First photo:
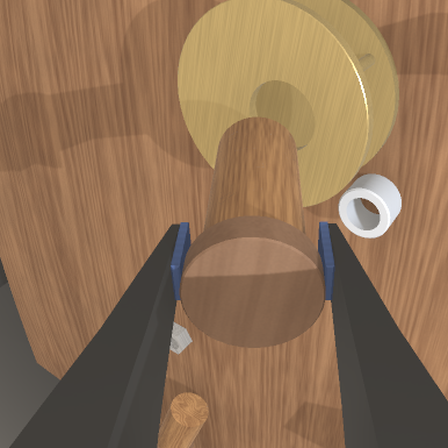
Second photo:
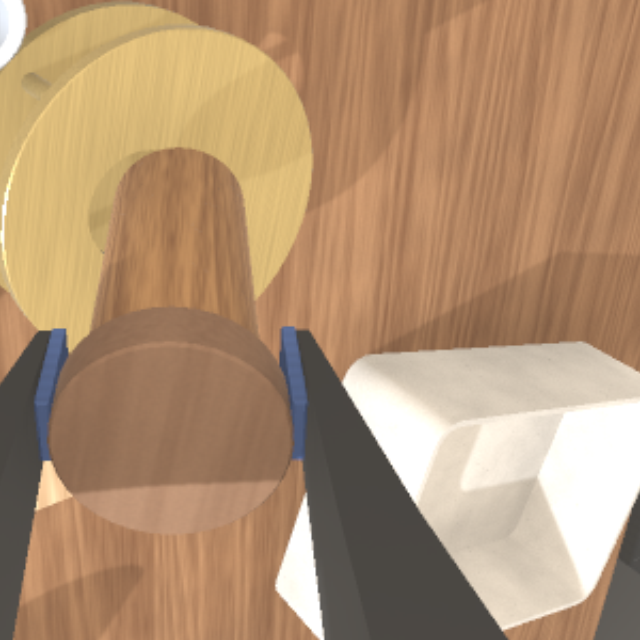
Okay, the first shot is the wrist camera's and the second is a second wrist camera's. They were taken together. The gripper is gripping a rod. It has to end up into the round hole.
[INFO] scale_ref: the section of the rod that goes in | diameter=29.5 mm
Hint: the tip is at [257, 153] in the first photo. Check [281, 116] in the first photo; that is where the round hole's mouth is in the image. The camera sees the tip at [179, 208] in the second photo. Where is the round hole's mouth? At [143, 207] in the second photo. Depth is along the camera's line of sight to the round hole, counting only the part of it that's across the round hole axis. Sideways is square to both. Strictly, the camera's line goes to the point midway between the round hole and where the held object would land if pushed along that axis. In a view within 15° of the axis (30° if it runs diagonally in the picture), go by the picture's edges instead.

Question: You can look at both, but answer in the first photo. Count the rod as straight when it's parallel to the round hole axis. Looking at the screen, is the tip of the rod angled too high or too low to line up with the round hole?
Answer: Too high
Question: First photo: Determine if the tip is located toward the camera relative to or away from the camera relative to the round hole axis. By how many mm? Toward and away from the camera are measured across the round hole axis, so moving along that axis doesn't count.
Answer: Away, 4.4 mm
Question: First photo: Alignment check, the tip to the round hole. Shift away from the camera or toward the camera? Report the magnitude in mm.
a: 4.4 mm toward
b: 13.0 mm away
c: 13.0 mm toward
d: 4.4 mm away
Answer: a
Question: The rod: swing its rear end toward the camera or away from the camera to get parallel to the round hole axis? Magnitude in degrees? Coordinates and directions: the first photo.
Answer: Away, 25°
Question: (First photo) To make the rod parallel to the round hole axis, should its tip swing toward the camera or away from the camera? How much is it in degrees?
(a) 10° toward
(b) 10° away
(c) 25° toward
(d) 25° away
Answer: c
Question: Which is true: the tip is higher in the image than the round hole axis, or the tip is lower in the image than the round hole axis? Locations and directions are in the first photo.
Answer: Lower
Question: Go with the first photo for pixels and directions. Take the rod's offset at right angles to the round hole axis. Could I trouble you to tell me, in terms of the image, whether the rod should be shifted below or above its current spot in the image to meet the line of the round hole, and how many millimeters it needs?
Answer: Above, 6.3 mm
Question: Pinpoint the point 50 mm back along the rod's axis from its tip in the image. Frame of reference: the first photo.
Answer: [254, 229]
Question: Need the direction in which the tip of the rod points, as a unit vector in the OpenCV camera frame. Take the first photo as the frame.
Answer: [0.00, -0.47, 0.88]
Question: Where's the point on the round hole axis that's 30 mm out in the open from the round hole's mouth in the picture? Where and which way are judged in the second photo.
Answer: [208, 256]
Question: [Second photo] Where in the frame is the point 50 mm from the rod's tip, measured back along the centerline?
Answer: [174, 331]
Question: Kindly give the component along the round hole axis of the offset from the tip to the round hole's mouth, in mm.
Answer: 18.9 mm
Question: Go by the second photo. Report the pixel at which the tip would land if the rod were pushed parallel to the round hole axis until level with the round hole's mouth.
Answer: [138, 180]
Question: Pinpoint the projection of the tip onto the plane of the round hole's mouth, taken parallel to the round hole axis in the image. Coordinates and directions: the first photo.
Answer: [283, 134]
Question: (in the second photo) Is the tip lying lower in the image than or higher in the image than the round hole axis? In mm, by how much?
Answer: Higher, 4.8 mm
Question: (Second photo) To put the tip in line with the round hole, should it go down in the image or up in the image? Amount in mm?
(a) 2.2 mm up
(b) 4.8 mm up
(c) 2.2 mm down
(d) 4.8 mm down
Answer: d
